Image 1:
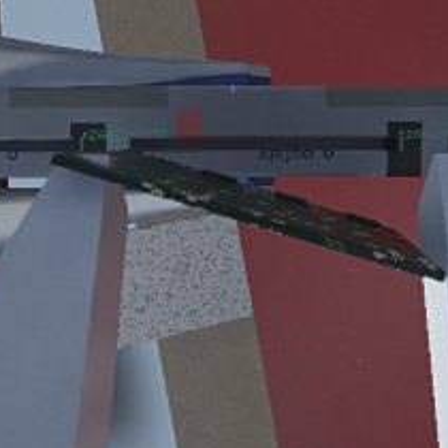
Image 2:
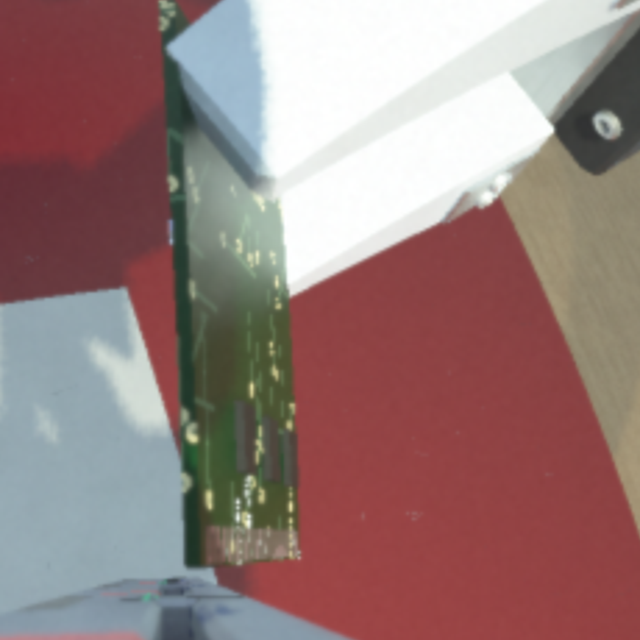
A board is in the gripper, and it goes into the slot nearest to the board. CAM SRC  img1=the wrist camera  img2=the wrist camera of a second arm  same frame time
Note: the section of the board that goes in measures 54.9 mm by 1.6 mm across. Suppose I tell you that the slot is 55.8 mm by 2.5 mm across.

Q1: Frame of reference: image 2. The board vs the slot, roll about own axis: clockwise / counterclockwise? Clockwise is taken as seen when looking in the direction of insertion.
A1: Clockwise
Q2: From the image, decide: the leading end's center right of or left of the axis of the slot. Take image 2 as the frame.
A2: Right
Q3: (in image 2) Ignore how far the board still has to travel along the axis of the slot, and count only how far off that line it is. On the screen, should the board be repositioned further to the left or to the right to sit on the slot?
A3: It should be repositioned further to the left.
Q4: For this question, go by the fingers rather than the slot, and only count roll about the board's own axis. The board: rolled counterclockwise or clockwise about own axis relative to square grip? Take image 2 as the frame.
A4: Clockwise
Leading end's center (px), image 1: (263, 192)
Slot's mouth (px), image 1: (265, 144)
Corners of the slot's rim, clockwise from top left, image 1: (129, 138), (400, 138), (400, 150), (130, 151)
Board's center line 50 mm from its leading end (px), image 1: (252, 212)
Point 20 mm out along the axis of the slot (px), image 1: (264, 144)
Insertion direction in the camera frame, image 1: [-0.01, -0.07, 1.00]
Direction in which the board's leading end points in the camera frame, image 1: [0.01, -0.07, 1.00]
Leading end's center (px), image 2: (255, 562)
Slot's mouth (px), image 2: (174, 587)
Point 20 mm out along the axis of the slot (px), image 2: (168, 421)
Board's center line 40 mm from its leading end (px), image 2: (241, 237)
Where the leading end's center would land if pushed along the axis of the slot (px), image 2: (255, 585)
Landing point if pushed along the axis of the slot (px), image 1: (263, 191)
